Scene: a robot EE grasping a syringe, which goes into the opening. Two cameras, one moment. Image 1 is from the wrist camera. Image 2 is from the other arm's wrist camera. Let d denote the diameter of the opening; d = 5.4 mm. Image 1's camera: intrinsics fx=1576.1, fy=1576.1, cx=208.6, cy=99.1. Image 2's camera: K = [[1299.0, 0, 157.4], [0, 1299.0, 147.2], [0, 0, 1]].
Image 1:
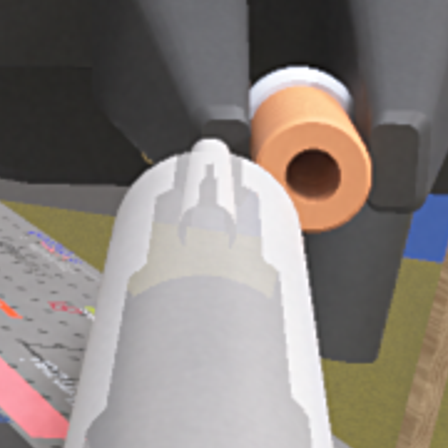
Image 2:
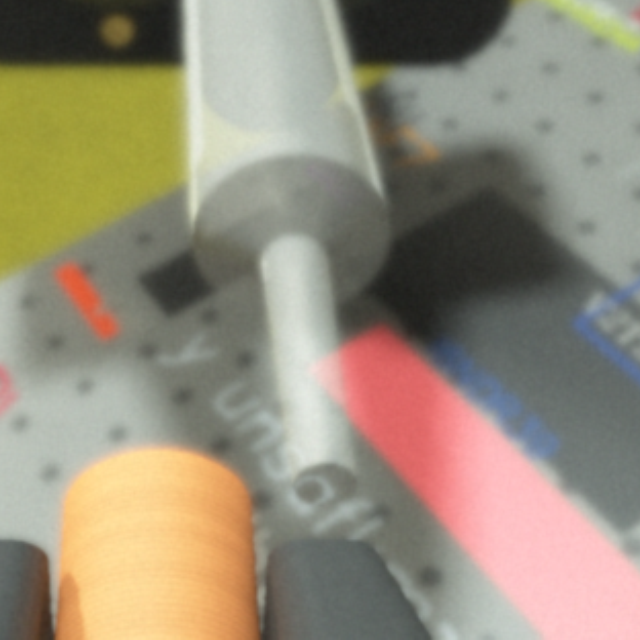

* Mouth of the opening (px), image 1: [313, 176]
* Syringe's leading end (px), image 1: [210, 158]
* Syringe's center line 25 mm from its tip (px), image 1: [206, 242]
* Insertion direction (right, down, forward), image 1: [0.00, -0.14, 0.99]
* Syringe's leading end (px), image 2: [324, 485]
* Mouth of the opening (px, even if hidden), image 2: [157, 506]
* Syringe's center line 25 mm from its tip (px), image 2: [290, 237]
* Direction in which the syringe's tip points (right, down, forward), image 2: [-0.01, 0.53, -0.85]
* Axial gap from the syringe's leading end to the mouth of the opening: 0.3 mm
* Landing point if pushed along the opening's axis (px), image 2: [325, 490]
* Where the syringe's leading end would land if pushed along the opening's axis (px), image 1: [210, 157]
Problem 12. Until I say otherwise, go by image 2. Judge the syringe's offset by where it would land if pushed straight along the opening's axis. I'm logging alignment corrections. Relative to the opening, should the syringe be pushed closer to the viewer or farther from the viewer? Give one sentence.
It should be pushed farther from the viewer.
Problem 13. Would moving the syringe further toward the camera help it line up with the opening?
No
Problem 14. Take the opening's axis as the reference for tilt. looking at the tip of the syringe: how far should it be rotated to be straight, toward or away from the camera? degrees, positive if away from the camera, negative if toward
+5°
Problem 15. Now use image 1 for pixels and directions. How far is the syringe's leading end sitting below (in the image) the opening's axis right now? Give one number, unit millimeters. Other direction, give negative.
-1.8
